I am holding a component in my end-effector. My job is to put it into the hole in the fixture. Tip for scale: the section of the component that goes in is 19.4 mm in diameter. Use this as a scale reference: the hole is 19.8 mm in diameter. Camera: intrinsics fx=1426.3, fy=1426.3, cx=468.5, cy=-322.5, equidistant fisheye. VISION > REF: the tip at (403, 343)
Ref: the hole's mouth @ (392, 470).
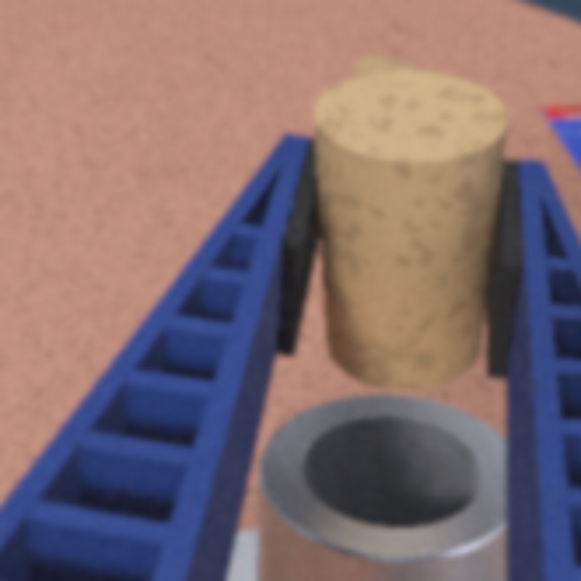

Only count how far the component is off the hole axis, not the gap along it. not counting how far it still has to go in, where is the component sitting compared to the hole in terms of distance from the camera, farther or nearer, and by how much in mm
farther, 13.5 mm
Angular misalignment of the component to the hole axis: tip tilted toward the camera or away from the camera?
away
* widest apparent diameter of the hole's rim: 179 px
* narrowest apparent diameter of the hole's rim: 110 px
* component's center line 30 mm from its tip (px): (410, 123)
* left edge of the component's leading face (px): (326, 338)
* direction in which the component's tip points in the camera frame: [-0.04, 0.98, 0.19]
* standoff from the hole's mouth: 8.5 mm
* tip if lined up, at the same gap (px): (398, 413)
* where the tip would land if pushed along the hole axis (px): (398, 399)
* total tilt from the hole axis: 4 degrees
